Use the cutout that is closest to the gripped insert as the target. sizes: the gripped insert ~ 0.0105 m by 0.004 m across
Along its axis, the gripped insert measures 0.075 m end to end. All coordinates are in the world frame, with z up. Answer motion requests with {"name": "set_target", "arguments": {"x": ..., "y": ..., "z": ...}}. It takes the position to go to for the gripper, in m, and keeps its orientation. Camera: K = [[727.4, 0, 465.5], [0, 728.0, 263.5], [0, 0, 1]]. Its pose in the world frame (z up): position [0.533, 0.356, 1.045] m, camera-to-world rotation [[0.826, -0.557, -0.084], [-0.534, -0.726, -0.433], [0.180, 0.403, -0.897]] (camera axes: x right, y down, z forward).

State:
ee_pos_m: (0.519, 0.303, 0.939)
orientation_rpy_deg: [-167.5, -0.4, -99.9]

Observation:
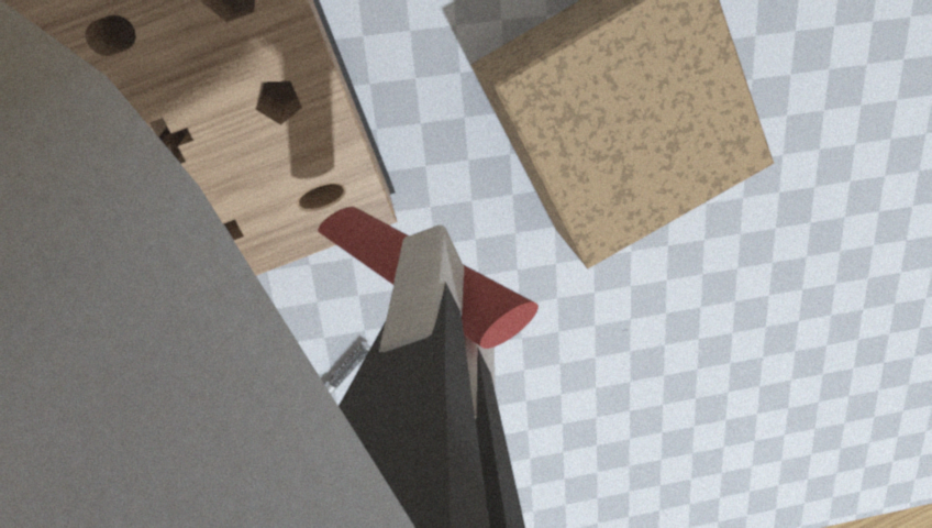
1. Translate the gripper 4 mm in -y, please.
{"name": "set_target", "arguments": {"x": 0.519, "y": 0.299, "z": 0.939}}

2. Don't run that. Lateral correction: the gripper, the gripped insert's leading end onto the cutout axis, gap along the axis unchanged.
{"name": "set_target", "arguments": {"x": 0.516, "y": 0.305, "z": 0.939}}
